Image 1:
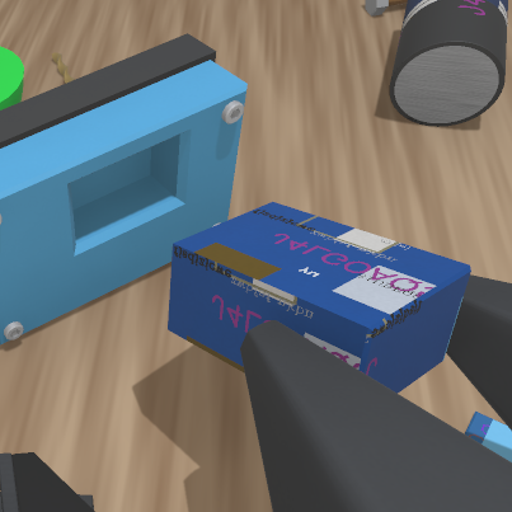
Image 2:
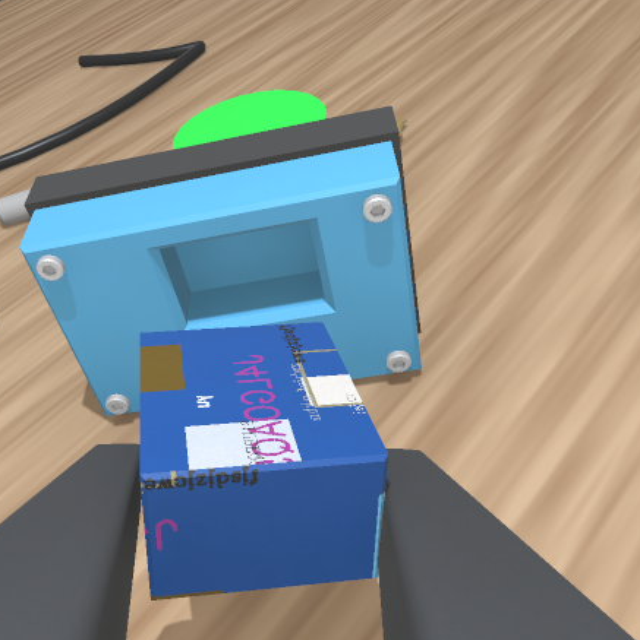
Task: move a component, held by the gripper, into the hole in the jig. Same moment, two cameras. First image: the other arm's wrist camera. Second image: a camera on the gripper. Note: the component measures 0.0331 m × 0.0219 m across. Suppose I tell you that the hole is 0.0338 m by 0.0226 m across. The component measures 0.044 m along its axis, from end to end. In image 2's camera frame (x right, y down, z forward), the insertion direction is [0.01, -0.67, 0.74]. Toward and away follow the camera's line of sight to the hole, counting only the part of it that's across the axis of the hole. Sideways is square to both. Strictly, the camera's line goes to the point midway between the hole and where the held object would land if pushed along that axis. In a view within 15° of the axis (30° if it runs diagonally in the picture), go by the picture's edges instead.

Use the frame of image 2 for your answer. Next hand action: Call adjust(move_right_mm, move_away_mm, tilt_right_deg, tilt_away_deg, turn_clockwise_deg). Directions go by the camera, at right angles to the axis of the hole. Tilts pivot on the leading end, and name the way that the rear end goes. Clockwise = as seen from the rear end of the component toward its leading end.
adjust(1.4, 4.7, -7, 16, -13)

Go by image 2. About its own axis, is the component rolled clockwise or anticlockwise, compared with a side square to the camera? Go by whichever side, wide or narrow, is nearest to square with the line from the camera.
clockwise
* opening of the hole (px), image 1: (130, 194)
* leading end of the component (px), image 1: (218, 263)
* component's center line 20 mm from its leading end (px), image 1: (294, 296)
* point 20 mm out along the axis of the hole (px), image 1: (175, 237)
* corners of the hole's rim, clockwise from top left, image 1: (74, 186), (184, 137), (180, 201), (79, 248)
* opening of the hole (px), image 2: (244, 281)
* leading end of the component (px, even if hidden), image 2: (233, 378)
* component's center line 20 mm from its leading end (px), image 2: (246, 436)
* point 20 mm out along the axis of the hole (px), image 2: (242, 339)
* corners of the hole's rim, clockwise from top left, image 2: (158, 254), (309, 226), (326, 307), (186, 330)
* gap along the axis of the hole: 37 mm
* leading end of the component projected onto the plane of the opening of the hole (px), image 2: (238, 264)
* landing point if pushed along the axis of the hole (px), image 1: (130, 180)
